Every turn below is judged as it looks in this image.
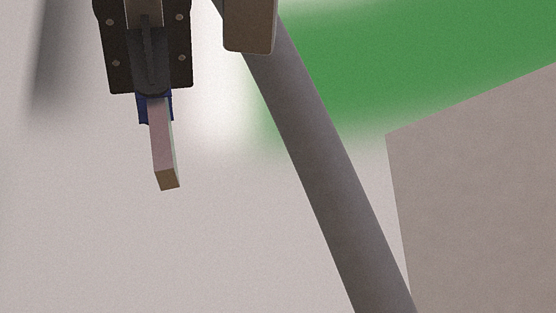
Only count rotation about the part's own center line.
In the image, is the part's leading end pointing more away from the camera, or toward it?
Toward
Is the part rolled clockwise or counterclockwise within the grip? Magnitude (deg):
Counterclockwise, 9°
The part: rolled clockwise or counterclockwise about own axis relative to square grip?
Counterclockwise
